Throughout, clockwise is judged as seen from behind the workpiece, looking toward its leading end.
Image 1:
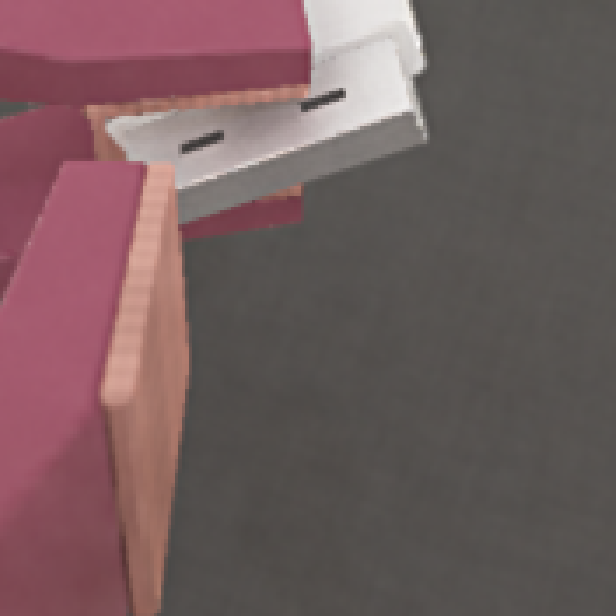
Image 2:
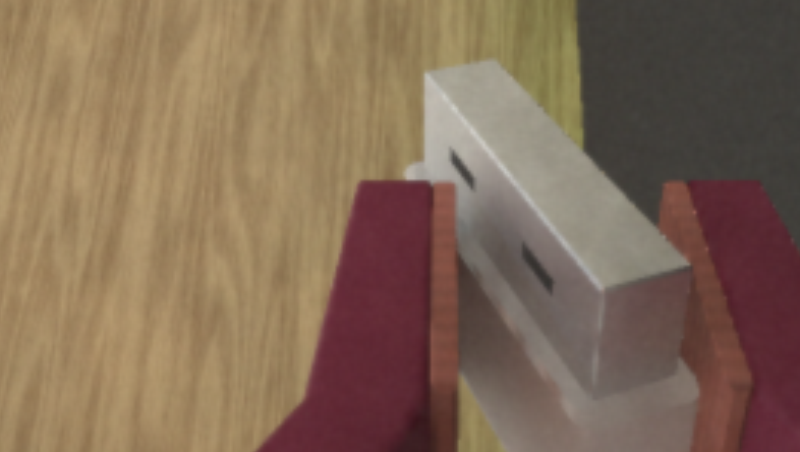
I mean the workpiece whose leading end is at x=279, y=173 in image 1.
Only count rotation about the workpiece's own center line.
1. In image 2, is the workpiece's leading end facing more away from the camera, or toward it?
Toward

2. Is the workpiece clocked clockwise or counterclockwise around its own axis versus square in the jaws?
Clockwise
